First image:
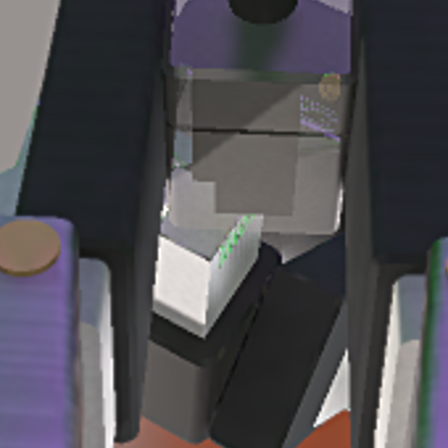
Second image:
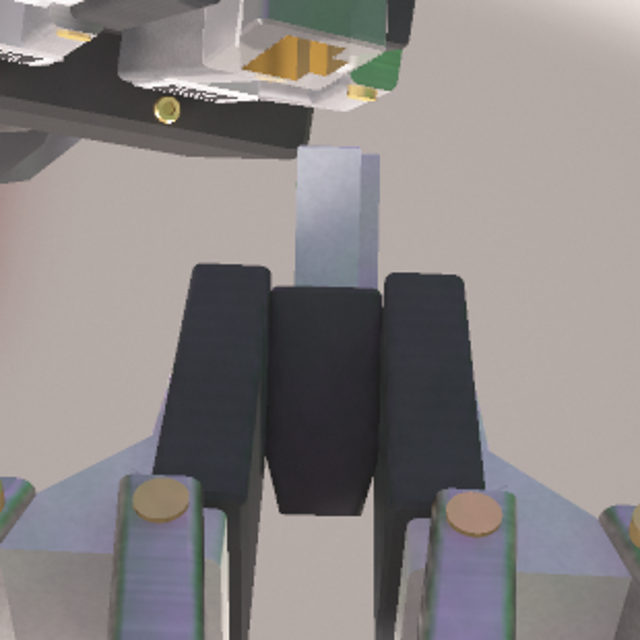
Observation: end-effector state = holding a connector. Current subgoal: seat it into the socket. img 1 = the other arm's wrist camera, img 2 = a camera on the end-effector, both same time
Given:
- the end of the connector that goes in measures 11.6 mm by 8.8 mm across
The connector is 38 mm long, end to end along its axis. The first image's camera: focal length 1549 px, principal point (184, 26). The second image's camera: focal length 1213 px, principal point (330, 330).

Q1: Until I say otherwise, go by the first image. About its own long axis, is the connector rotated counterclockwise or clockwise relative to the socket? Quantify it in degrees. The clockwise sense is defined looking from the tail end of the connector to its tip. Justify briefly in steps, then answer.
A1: Across its tip, its midline runs from (173, 184) to (249, 223)
Matched to the socket, that would run from (166, 200) to (255, 207)
So it's rolled about 27° counterclockwise
So: Counterclockwise, 27°

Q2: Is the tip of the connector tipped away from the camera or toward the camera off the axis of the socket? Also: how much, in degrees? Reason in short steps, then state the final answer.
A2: Tip at (211, 203)
30 mm back along its center line: (197, 354)
If it were straight, that would be at (211, 340)
The difference has a component of 14.8 px toward the camera
At about 8.02 px/mm, that's 14.8 / 8.02 = 1.8 mm
Its tail end leans asin(1.8 / 30) = 3° that way, so its tip points away from the camera
So: Away, 3°

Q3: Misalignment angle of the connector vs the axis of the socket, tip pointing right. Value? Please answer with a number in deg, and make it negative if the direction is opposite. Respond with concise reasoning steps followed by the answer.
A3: Tip at (211, 203)
30 mm back along its center line: (197, 354)
If it were straight, that would be at (211, 340)
The difference has a component of 12.6 px left
At about 8.75 px/mm, that's 12.6 / 8.75 = 1.4 mm
Its tail end leans asin(1.4 / 30) = 3° that way, so its tip points right
So: 3

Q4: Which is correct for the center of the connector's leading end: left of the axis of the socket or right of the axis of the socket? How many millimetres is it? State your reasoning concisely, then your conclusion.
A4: Tip at (211, 203), socket at (256, 158)
Gap along the axis ≈ 10.6 mm
Pushed straight in, it lands at (211, 144)
Its miss has a component of 45.3 px left
Scale that way ≈ 10.69 px/mm
Offset = 45.3 / 10.69 = 4.2 mm
So: Left, 4.2 mm

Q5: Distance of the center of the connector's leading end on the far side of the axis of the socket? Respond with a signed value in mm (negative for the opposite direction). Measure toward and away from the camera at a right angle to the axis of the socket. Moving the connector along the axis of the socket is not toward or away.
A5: 1.4
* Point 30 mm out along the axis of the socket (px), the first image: (249, 309)
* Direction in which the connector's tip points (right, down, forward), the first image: [0.04, -0.66, -0.75]
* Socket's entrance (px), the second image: (291, 59)
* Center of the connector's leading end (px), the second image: (328, 156)
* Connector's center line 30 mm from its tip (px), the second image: (322, 432)
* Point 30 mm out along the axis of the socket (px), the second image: (280, 330)
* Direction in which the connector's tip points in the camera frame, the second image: [0.02, -1.00, 0.06]
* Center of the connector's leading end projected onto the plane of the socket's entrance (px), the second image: (332, 63)
